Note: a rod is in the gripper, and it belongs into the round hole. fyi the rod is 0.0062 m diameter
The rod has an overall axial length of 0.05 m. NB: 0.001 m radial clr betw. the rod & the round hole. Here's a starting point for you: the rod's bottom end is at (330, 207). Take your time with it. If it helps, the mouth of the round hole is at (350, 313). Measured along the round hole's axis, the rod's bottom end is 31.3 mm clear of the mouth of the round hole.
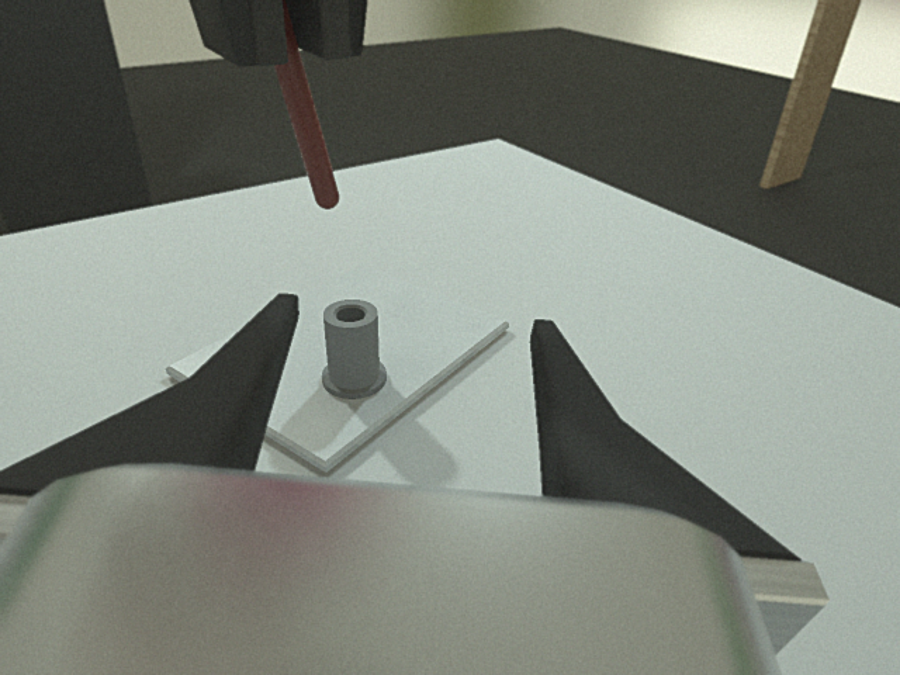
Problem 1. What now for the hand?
Tilt the rod's back end 11° to the right, pivoting on its lower end. Shift the rod 3.4 mm to the right. Then slide it straight in.
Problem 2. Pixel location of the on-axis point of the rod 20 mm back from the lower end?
(307, 130)
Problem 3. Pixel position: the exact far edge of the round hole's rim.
(349, 305)
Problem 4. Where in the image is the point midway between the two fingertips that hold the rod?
(282, 50)
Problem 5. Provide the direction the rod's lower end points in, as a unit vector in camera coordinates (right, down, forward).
[0.16, 0.78, 0.60]
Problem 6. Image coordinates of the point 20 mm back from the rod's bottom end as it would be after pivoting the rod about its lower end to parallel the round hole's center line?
(324, 127)
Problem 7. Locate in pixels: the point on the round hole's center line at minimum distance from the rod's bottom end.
(344, 207)
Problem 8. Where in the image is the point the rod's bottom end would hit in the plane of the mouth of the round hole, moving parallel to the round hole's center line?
(338, 313)
